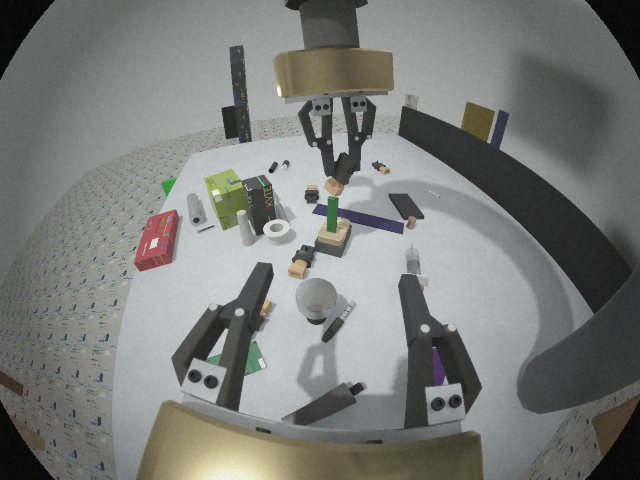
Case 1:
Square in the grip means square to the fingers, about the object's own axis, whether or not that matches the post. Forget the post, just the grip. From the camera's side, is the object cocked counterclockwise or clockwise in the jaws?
counterclockwise
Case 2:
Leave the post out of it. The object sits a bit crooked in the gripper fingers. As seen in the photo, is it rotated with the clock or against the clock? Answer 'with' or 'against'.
against
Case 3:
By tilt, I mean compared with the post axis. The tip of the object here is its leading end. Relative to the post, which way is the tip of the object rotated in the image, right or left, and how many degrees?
Left, 18.2 degrees
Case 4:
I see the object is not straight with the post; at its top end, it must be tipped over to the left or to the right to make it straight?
It must be tipped to the left.
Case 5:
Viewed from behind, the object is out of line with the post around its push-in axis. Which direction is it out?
Clockwise
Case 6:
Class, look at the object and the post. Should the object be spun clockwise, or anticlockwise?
anticlockwise
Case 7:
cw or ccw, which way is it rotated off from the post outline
cw
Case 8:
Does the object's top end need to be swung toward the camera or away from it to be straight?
The top end needs to be swung away from the camera.
